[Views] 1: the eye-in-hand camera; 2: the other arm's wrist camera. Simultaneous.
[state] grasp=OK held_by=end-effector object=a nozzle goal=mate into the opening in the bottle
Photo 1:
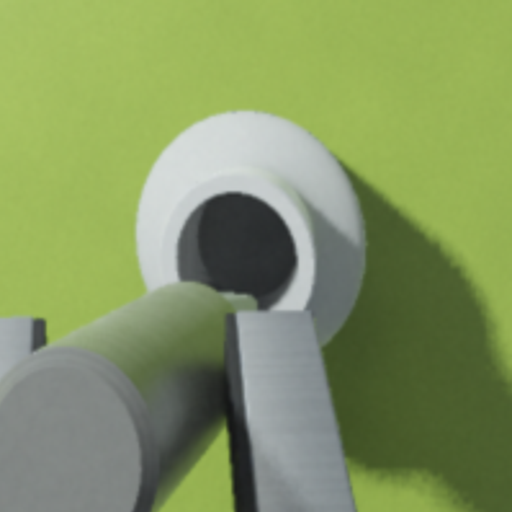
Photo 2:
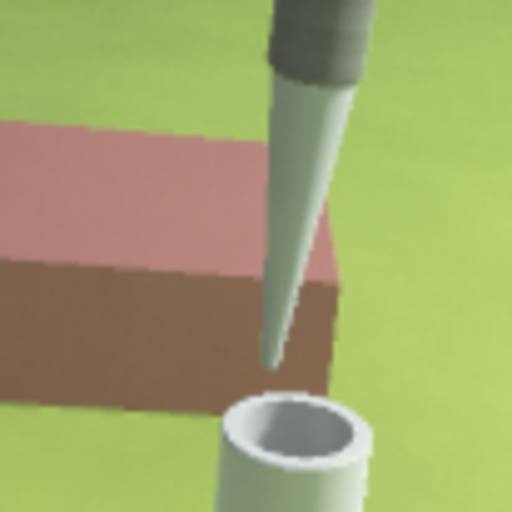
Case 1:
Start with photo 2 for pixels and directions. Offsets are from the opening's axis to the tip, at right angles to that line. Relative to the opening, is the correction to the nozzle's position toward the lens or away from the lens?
Toward the lens
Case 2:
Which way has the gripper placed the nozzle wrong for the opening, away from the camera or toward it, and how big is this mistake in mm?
Away from the camera, 1.0 mm.
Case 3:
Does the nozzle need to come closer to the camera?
Yes.
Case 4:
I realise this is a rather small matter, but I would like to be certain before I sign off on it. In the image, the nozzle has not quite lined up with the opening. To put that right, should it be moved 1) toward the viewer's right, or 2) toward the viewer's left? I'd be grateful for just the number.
1
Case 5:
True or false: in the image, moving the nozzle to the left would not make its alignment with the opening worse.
False
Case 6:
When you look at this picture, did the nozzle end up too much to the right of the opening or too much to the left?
left
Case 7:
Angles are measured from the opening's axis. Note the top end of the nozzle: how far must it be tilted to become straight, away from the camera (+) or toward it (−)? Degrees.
-5°
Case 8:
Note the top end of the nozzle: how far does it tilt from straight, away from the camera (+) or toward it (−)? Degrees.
5°
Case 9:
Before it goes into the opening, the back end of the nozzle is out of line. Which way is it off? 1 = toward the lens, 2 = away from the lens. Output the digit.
2
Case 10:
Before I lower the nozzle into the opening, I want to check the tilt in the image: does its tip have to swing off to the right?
Yes
